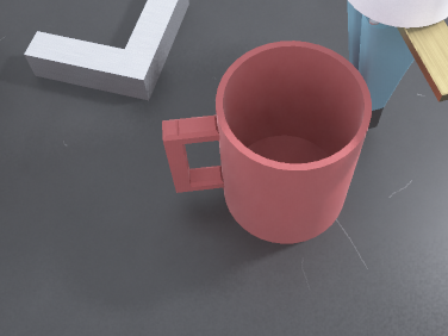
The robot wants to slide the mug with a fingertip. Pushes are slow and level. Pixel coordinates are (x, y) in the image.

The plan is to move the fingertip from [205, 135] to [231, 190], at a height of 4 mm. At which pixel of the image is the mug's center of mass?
[276, 155]

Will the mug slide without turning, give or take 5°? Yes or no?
No
